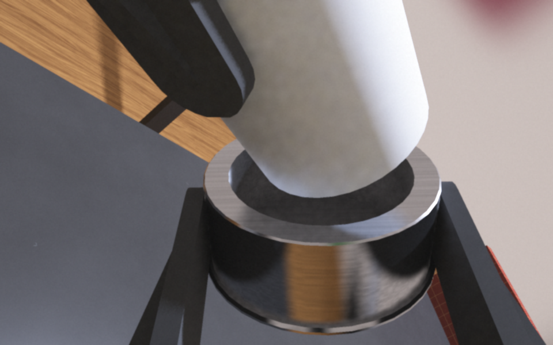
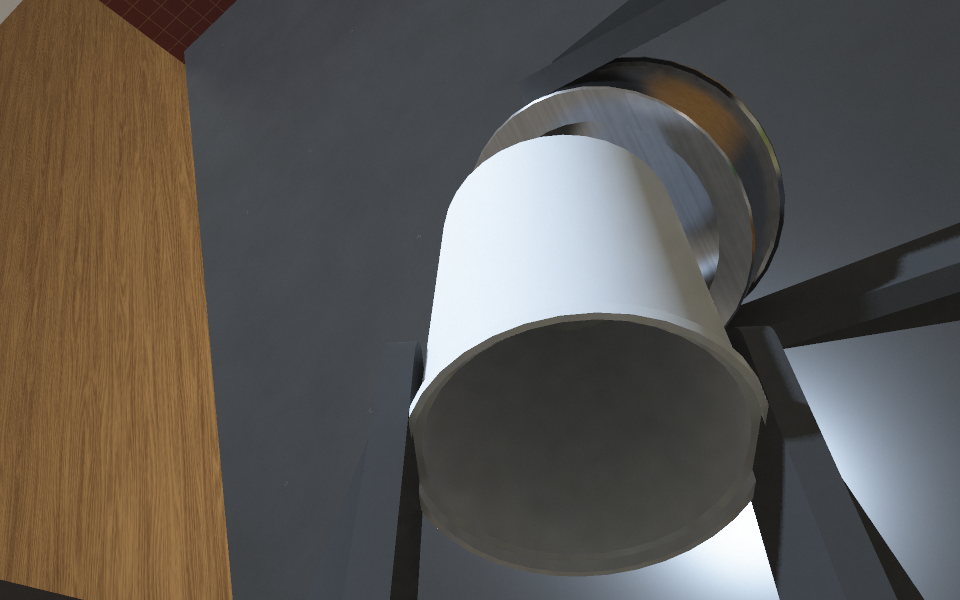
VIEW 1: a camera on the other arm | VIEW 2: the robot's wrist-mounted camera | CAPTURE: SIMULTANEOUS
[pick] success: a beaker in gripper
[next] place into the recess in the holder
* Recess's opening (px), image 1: (320, 170)
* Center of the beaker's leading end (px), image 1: (338, 126)
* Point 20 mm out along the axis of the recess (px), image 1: (321, 92)
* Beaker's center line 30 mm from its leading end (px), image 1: (287, 22)
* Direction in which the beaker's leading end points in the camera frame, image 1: [0.41, 0.62, 0.67]
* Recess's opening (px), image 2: (600, 238)
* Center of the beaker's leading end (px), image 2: (559, 240)
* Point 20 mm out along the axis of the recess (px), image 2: (562, 276)
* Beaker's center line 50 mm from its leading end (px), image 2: (584, 442)
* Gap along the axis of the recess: 10.5 mm
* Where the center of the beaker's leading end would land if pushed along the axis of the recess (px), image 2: (579, 222)
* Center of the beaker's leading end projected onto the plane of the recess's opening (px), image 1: (337, 165)

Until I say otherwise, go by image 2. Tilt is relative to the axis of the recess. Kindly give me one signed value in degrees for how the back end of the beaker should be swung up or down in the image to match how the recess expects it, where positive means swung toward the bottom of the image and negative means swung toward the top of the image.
-12°

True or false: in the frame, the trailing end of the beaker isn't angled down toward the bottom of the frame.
False

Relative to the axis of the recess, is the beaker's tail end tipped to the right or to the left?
Right

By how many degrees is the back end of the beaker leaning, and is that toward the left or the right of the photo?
24°, toward the right.

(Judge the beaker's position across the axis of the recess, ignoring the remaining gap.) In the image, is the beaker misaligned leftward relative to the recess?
Yes

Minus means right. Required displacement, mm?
-4.2 mm

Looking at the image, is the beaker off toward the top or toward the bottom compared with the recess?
It's off toward the top of the image.

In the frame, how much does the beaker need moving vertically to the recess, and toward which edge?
2.5 mm, toward the bottom edge
